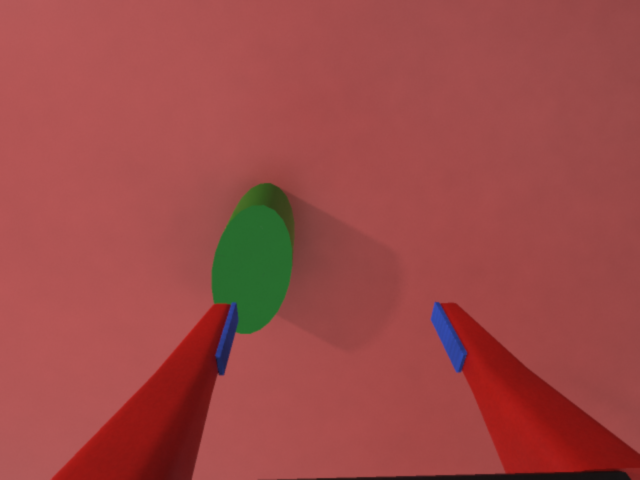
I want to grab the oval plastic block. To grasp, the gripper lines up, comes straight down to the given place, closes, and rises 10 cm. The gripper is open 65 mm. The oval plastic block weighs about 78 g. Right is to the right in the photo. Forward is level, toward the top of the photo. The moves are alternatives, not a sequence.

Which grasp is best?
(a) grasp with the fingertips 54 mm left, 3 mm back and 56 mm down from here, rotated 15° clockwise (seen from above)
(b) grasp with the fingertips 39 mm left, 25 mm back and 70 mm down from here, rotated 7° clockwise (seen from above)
(b)

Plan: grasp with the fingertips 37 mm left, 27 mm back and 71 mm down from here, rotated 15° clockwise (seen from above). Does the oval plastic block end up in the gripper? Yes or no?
Yes

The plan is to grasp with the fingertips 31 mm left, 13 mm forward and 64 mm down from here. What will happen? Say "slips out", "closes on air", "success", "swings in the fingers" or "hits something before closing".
slips out

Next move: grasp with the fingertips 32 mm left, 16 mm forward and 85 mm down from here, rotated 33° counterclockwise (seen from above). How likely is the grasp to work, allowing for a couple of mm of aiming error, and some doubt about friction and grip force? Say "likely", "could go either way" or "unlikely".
unlikely

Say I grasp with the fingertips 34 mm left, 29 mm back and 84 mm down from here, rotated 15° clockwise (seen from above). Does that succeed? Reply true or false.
true

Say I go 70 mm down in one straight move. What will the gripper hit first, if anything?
The oval plastic block
